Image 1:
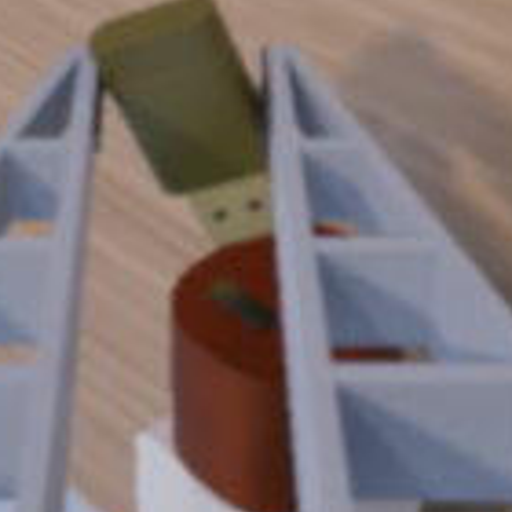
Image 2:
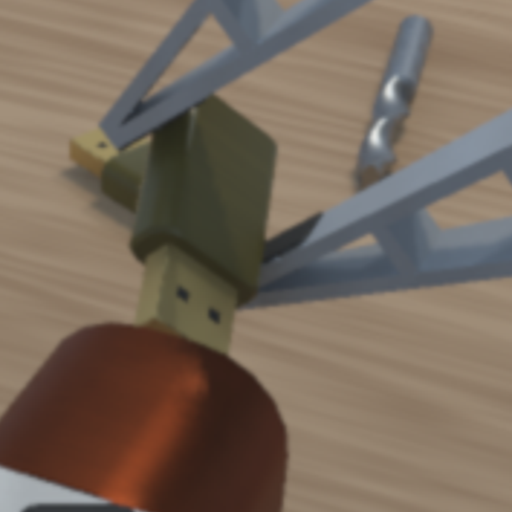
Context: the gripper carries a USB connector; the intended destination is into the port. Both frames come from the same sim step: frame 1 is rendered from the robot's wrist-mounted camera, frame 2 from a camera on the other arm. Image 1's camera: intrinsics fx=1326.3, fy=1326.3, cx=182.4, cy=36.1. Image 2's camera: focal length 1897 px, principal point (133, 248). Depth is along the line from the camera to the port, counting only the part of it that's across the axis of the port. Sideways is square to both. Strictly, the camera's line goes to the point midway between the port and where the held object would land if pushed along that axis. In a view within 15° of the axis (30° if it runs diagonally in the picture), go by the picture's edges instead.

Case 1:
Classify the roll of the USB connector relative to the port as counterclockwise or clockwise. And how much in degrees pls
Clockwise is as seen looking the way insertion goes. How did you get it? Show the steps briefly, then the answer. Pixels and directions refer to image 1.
Across its leading end, its midline runs from (213, 238) to (290, 217)
Matched to the port, that would run from (224, 217) to (280, 240)
So it's rolled about 43° counterclockwise
So: 43° counterclockwise
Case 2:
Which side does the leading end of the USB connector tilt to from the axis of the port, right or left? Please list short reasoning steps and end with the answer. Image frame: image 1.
Leading end at (251, 228)
30 mm back along its center line: (172, 68)
If it were straight, that would be at (256, 51)
The difference has a component of 83.9 px left
At about 7.5 px/mm, that's 83.9 / 7.5 = 11.2 mm
Its tail end leans asin(11.2 / 30) = 22° that way, so its leading end points right
So: right
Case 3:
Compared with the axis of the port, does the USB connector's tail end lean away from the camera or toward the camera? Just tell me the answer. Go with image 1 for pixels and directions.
toward
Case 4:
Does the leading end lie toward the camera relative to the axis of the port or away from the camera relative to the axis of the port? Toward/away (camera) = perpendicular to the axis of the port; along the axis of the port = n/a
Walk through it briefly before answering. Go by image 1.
Image 1: leading end at (251, 228), port at (242, 305)
Image 2: leading end at (180, 348), port at (136, 401)
Let g be the gap along the axis, d the offset away from image 1's camera, and s the offset to the right in image 1
s ≈ 1.1 mm
In image 1 it looks 10.9 mm out along the axis: 0.74 g + 0.67 d = 10.9
In image 2 it looks 8.3 mm out along the axis: 0.67 g - 0.7 d - 0.24 s = 8.3
Solving: g = 13.8 mm, d = 1.0 mm
So: away
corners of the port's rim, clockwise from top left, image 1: (201, 292), (225, 276), (285, 318), (261, 335)
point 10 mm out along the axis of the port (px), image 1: (243, 253)
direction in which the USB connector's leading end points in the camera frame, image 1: [0.38, 0.78, 0.49]
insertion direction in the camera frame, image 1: [0.00, 0.86, 0.51]
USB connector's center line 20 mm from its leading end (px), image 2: (201, 225)
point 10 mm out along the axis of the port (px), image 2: (168, 354)
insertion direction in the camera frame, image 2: [-0.39, 0.49, -0.78]
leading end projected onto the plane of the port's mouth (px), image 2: (135, 411)
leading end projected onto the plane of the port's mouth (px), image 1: (249, 300)
